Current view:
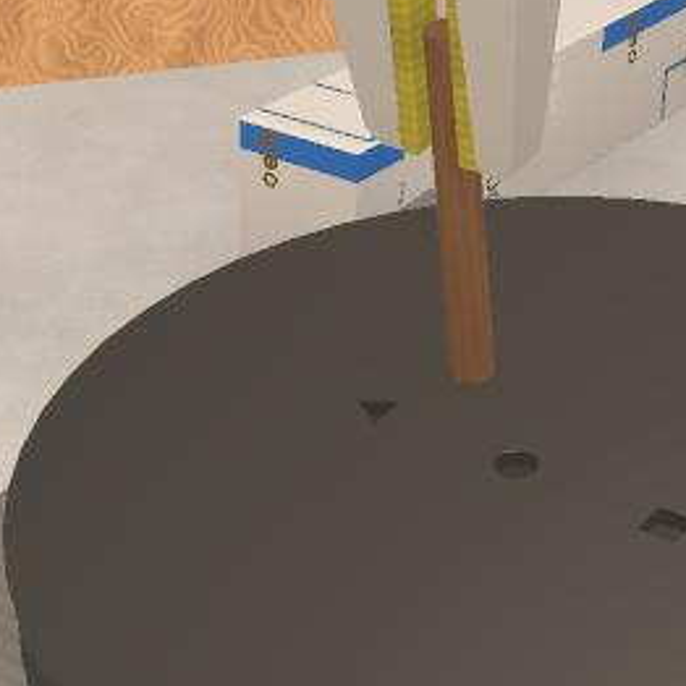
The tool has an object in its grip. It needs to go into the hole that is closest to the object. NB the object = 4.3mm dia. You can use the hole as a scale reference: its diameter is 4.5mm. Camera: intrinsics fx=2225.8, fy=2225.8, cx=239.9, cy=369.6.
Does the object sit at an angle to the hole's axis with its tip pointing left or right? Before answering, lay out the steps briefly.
Tip at [472, 370]
30 mm back along its center line: [452, 94]
If it were straight, that would be at [461, 90]
The difference has a component of 9.5 px left
At about 11.38 px/mm, that's 9.5 / 11.38 = 0.8 mm
Its rear end leans asin(0.8 / 30) = 2° that way, so its tip points right
=> right

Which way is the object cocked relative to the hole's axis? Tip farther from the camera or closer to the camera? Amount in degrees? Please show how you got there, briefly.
If it were straight, the object would be seen about 56° from end-on
It's seen about 54° from end-on
Its rear end leans 56 - 54 = 2° closer to the camera, so its tip points farther from the camera
=> farther, 2 degrees

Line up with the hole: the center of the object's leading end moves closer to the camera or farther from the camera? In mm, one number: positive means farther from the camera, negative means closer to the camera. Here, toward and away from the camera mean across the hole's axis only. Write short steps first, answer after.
Tip at [472, 370], hole at [515, 464]
Gap along the axis ≈ 10.4 mm
Pushed straight in, it lands at [475, 457]
Its miss has a component of 7.5 px farther from the camera
Scale that way ≈ 6.08 px/mm
Offset = 7.5 / 6.08 = 1.2 mm
=> -1.2

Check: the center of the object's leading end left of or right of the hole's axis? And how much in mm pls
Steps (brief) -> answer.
Tip at [472, 370], hole at [515, 464]
Gap along the axis ≈ 10.4 mm
Pushed straight in, it lands at [475, 457]
Its miss has a component of 39.7 px left
Scale that way ≈ 10.25 px/mm
Offset = 39.7 / 10.25 = 3.9 mm
=> left, 3.9 mm

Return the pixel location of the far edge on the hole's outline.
[515, 450]

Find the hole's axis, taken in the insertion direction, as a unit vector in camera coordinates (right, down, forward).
[0.09, 0.83, 0.56]

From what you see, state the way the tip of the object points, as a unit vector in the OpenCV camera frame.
[0.12, 0.81, 0.57]

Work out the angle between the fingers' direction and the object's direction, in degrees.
0 degrees

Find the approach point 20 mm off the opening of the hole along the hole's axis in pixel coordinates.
[511, 291]

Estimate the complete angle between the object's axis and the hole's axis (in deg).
2 degrees
